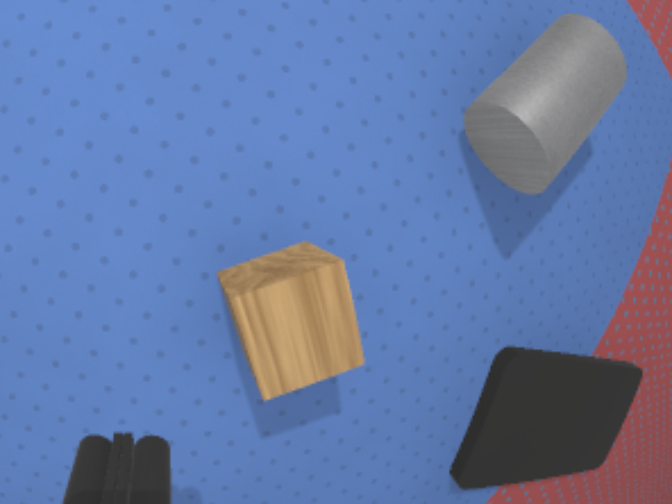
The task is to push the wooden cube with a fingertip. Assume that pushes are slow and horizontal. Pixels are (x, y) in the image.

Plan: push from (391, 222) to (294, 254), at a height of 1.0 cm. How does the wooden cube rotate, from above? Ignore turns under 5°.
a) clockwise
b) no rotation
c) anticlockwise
c
